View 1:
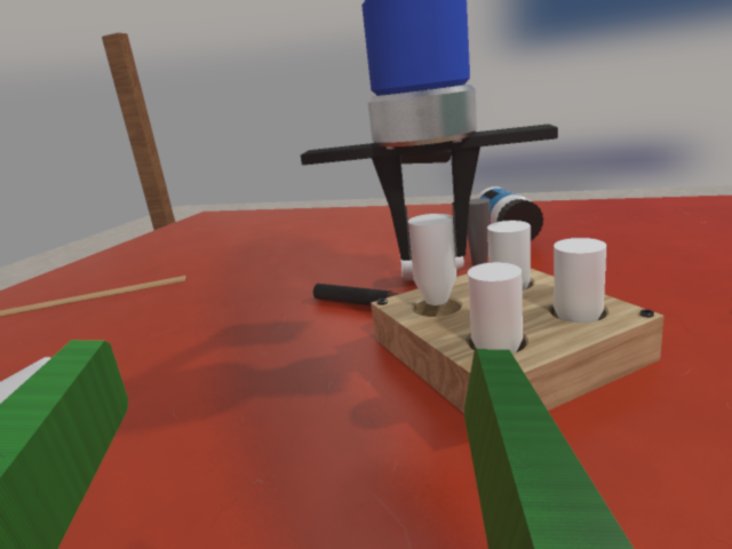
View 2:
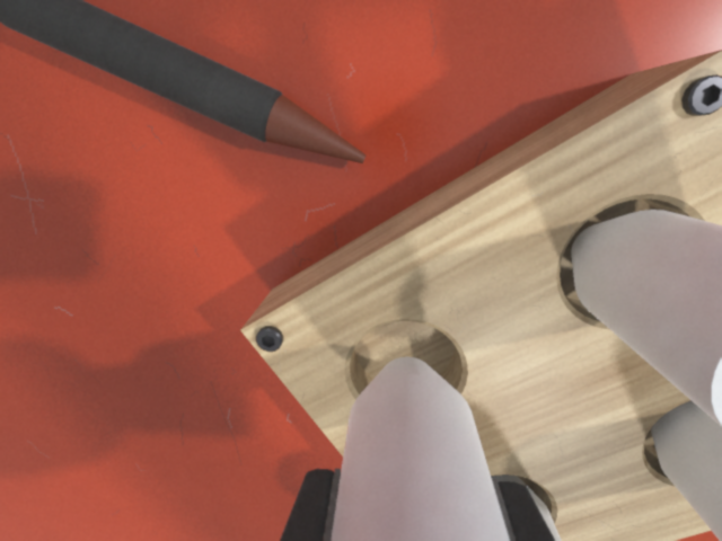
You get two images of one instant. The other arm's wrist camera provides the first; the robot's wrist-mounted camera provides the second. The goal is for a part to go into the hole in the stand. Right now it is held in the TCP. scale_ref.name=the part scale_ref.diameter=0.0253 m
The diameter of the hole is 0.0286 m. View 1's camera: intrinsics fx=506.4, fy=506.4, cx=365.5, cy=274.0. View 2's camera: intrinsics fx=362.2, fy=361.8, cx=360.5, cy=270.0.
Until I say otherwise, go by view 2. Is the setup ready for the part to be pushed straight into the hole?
Yes. It's lined up and straight, so slide it straight in.
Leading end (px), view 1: [436, 300]
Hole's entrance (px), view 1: [436, 305]
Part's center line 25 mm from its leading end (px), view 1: [433, 261]
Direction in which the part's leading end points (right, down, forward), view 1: [0.12, 0.93, 0.34]
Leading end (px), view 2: [407, 379]
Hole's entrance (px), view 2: [405, 373]
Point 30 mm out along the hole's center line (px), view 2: [412, 478]
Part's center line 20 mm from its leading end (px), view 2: [411, 445]
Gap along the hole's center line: 3 mm
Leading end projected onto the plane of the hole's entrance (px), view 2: [406, 372]
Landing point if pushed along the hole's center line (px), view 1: [437, 305]
